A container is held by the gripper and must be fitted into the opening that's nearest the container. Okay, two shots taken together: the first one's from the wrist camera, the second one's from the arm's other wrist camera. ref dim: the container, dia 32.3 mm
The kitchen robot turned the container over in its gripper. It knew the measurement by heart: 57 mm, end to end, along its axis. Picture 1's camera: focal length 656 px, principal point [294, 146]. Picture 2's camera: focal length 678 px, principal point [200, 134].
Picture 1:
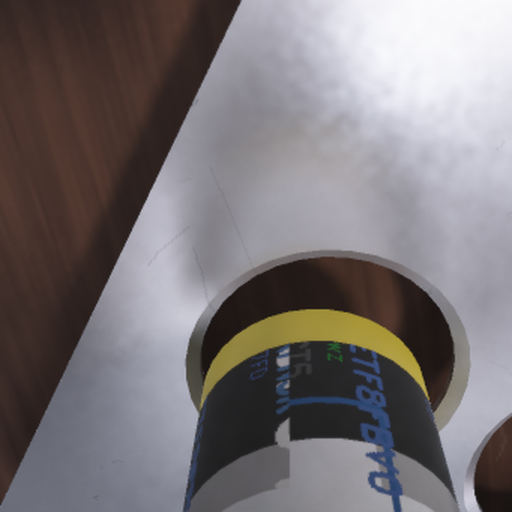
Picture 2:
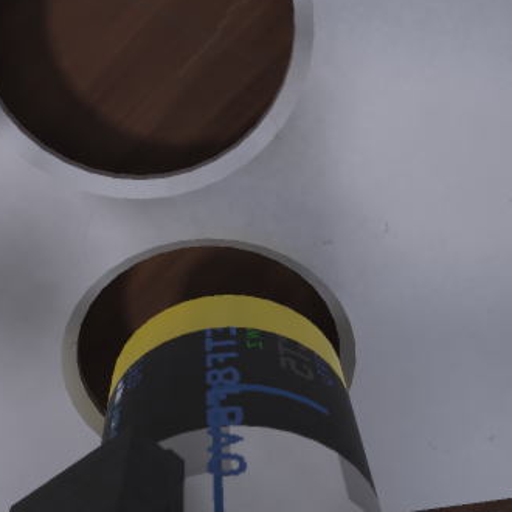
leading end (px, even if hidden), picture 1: [313, 391]
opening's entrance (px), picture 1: [327, 372]
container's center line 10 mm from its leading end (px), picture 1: [316, 445]
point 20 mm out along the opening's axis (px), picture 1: [336, 487]
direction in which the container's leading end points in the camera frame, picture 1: [-0.01, -0.38, 0.93]
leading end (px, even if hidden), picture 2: [226, 381]
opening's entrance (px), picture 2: [208, 366]
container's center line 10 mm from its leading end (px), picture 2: [229, 436]
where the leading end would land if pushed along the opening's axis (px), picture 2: [226, 370]
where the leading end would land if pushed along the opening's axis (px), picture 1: [312, 381]

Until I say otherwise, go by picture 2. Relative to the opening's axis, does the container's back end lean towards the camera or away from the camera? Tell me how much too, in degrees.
0°

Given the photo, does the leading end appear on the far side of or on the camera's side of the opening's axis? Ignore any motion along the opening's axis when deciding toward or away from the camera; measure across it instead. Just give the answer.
far side

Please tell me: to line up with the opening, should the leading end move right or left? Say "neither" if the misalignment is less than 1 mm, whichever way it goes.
left

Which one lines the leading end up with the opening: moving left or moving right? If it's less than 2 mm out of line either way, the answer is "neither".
left
